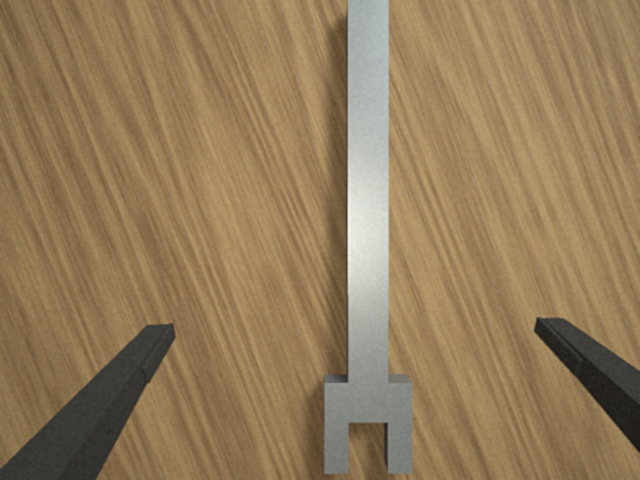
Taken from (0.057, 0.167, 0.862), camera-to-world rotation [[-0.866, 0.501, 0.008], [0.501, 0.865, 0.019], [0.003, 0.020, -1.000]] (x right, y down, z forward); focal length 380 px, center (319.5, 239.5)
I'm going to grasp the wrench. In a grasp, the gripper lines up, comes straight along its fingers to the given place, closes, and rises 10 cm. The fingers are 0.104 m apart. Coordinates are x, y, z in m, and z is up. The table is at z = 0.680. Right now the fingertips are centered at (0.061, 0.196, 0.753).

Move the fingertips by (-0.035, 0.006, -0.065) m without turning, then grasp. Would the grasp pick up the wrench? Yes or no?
Yes
